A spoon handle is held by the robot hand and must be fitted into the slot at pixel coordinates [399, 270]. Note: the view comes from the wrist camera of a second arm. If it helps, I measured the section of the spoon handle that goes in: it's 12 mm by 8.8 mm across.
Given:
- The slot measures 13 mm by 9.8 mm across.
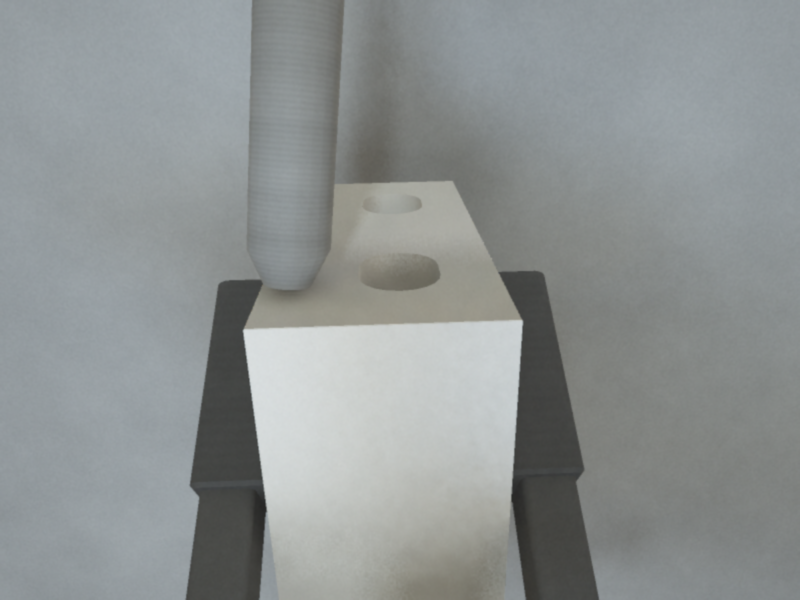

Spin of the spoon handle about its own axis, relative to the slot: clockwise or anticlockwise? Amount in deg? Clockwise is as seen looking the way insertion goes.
3° clockwise
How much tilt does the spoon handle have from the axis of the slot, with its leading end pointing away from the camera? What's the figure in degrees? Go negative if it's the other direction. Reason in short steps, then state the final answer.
If it were straight, the spoon handle would be seen about 69° from end-on
It's seen about 77° from end-on
Its rear end leans 77 - 69 = 8° further from the camera, so its leading end points nearer to the camera
Answer: -8
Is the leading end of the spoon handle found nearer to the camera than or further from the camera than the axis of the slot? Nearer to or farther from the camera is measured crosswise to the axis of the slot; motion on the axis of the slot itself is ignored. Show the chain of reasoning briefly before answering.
Leading end at [288, 282], slot at [399, 270]
Gap along the axis ≈ 0.8 mm
Pushed straight in, it lands at [289, 289]
Its miss has a component of 12.8 px nearer to the camera
Scale that way ≈ 3.09 px/mm
Offset = 12.8 / 3.09 = 4.1 mm
Answer: Nearer
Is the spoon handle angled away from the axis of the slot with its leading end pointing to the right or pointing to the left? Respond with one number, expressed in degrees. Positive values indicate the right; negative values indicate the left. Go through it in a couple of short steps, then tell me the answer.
Leading end at [288, 282]
20 mm back along its center line: [295, 99]
If it were straight, that would be at [271, 99]
The difference has a component of 22.5 px to the right
At about 9.74 px/mm, that's 22.5 / 9.74 = 2.3 mm
Its rear end leans asin(2.3 / 20) = 7° that way, so its leading end points to the left
Answer: -7
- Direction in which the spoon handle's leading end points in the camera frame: [-0.08, 0.97, 0.25]
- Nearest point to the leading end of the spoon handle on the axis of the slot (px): [398, 264]
